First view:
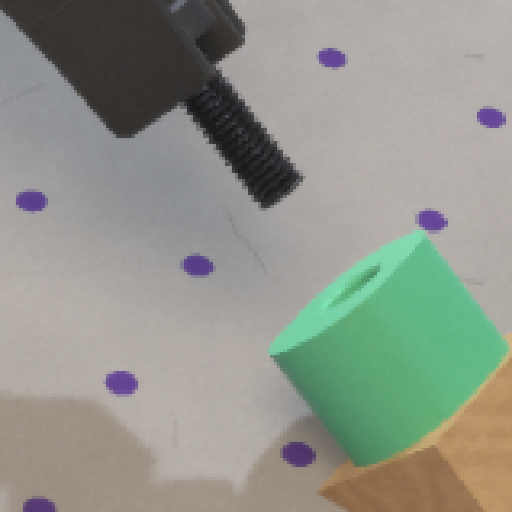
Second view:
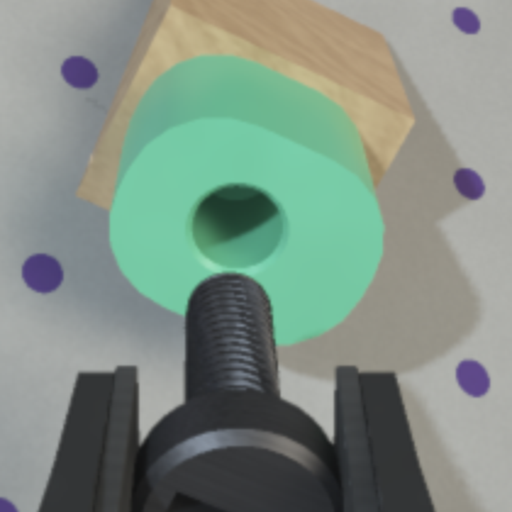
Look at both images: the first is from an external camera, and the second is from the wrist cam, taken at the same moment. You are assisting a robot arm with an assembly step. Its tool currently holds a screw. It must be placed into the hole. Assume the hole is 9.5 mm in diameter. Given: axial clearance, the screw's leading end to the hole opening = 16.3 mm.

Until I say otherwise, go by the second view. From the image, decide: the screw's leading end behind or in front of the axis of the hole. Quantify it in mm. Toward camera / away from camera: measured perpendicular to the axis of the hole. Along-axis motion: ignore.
0 mm

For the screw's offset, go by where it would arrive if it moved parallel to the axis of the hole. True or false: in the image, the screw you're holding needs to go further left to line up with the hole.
False

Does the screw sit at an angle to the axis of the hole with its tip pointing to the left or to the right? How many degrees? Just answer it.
left, 1°
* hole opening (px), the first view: (350, 287)
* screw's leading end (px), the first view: (282, 194)
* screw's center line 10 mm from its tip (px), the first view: (239, 138)
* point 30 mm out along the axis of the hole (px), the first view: (221, 118)
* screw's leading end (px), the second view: (228, 308)
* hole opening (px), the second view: (237, 230)
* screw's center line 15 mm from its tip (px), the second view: (232, 400)
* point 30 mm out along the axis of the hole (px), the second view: (240, 392)
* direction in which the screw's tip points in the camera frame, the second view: [-0.03, -0.31, 0.95]
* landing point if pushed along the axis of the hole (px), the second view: (228, 229)
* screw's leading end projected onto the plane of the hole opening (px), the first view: (352, 285)
